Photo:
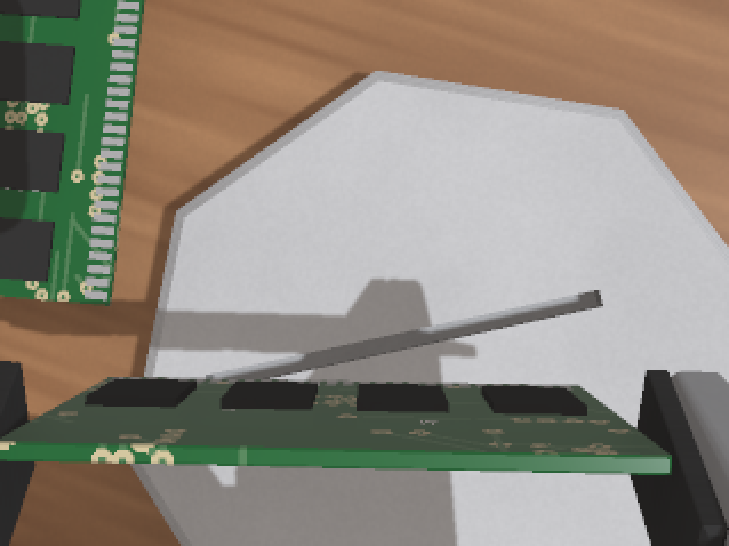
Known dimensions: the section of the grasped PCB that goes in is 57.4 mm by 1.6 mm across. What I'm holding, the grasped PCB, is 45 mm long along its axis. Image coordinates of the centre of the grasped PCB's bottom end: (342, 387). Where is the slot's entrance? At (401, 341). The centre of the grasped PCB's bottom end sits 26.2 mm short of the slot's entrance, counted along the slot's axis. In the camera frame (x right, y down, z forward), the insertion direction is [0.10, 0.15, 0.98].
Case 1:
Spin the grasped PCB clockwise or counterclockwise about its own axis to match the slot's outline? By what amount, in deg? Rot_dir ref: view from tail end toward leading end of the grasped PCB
counterclockwise, 13°
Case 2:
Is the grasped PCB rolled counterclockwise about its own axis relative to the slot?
no
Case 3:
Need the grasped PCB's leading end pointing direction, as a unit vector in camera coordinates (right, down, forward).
[0.04, 0.09, 0.99]
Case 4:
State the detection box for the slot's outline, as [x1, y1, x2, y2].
[205, 289, 602, 391]
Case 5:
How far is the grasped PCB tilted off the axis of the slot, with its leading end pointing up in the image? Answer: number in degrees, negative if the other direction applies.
3
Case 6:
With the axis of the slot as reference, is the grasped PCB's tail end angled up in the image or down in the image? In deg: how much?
down, 3°
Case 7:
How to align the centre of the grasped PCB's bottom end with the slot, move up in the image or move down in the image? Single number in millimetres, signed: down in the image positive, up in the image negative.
-4.7
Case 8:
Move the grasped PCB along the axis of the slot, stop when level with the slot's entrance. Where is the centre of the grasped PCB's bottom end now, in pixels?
(358, 374)
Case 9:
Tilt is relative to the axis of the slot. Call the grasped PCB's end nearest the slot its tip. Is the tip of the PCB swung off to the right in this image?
No.
